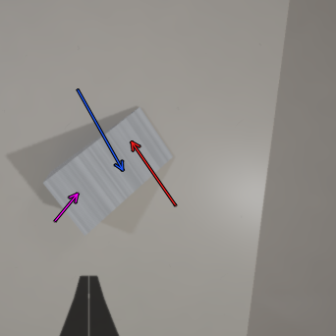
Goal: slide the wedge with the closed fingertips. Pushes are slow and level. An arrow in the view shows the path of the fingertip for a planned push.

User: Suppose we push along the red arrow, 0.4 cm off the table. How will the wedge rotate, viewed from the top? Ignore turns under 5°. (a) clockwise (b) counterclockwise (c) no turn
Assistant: b
